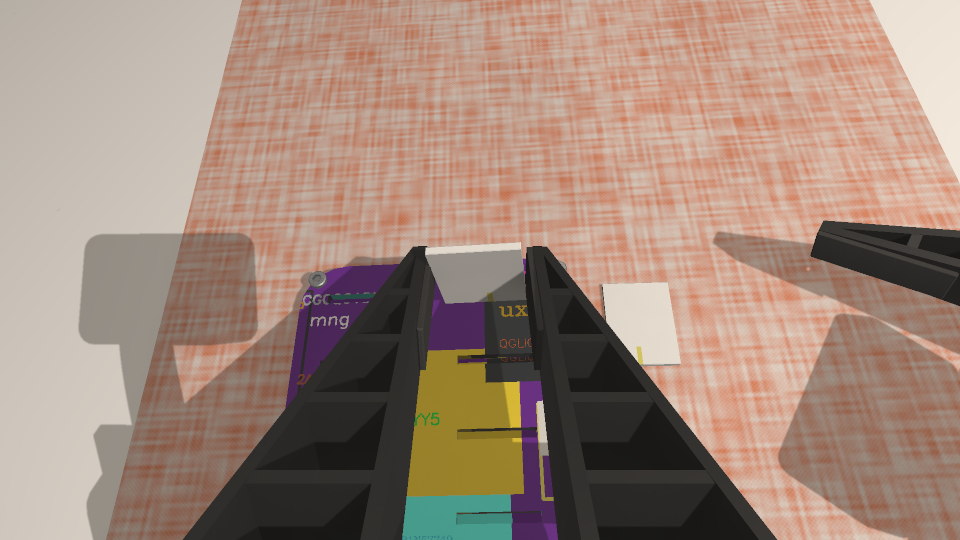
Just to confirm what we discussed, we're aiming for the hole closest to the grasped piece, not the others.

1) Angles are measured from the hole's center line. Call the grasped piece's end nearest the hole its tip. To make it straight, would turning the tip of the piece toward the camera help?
Yes
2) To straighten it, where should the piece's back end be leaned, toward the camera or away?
It should be leaned away from the camera.
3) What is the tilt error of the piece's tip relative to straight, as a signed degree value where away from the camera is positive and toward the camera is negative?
+3°
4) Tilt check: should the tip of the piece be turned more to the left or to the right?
left
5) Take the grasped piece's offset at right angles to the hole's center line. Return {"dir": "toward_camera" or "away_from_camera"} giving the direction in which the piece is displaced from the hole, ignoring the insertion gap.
{"dir": "away_from_camera"}
